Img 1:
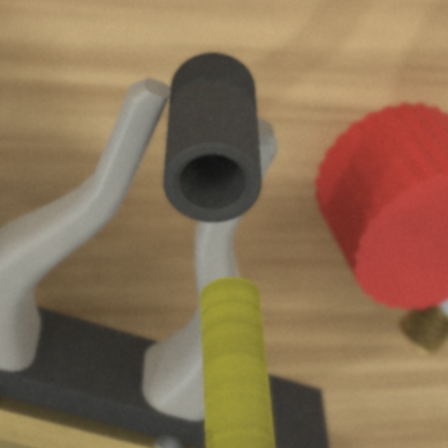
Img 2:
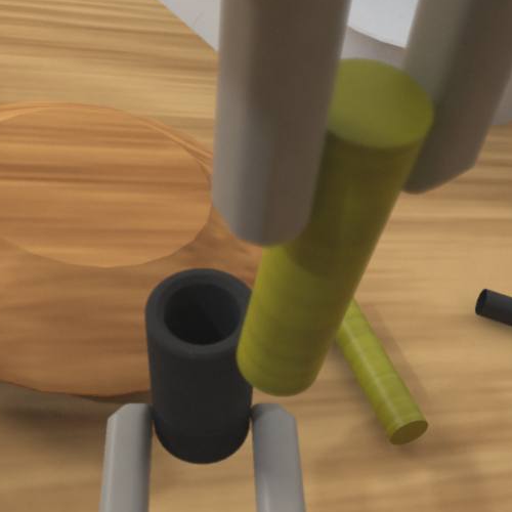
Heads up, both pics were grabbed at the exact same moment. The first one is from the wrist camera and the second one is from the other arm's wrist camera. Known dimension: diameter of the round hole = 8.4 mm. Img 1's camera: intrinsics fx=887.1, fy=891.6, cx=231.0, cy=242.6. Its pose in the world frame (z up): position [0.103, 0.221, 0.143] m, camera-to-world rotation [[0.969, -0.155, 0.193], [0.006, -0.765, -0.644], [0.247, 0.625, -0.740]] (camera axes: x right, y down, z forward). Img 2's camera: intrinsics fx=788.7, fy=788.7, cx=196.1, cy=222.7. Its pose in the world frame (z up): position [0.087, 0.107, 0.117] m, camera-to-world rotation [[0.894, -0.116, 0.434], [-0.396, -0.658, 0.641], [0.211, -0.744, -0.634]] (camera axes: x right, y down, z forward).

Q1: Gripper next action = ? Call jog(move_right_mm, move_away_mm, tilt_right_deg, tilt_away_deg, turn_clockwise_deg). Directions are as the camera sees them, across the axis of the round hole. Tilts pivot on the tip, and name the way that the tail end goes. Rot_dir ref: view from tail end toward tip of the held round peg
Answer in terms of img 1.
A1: jog(-2.1, -12.6, -2, -8, 0)
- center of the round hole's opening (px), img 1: (212, 185)
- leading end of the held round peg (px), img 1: (229, 296)
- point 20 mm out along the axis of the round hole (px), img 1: (212, 297)
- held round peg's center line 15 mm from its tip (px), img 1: (236, 397)
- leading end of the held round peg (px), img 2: (278, 358)
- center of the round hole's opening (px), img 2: (202, 309)
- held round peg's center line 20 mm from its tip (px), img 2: (325, 224)
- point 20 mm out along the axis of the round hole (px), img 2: (202, 170)
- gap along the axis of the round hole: 6.5 mm
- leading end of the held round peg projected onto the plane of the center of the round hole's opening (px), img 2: (273, 396)
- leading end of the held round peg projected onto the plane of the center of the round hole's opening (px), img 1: (229, 262)
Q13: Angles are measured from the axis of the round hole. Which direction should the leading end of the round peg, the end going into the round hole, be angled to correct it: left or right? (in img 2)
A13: right
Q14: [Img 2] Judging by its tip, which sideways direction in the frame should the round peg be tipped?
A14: Right
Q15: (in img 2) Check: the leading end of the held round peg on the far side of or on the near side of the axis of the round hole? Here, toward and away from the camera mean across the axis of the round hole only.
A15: near side
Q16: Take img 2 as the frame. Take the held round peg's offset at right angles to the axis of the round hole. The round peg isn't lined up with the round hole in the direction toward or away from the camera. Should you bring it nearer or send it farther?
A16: Farther
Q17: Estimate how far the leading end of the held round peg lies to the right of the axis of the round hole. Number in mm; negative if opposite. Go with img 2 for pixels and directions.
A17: 7.8
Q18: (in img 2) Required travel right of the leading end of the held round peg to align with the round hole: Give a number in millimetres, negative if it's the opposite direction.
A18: -7.8
